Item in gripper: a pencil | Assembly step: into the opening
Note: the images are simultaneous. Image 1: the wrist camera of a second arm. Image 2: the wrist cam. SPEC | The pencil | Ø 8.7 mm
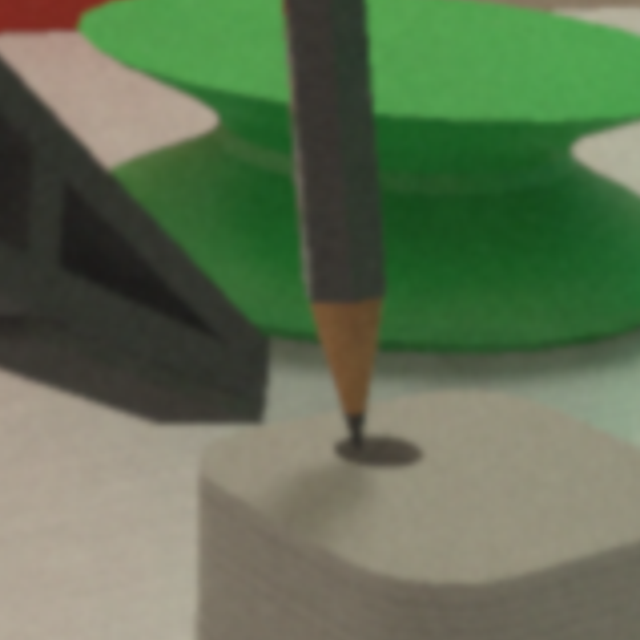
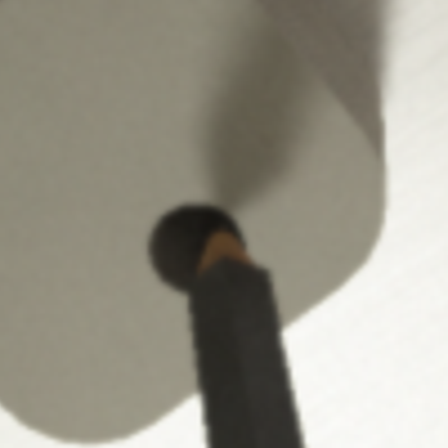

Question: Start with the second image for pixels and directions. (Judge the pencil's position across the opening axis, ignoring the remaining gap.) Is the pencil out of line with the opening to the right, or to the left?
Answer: right

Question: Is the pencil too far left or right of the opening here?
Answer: right

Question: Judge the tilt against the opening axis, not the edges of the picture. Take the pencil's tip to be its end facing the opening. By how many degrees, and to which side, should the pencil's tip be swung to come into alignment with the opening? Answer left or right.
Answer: 8.2 degrees, right

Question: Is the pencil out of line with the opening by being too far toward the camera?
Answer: Yes

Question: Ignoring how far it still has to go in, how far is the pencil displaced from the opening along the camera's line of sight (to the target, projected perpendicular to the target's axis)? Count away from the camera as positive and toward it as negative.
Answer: -3.1 mm

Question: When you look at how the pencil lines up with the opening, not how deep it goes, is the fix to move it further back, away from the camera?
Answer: Yes

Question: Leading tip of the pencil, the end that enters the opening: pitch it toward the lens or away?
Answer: Away

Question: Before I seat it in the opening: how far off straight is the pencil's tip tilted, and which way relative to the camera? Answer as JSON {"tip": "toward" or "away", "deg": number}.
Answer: {"tip": "toward", "deg": 3.9}
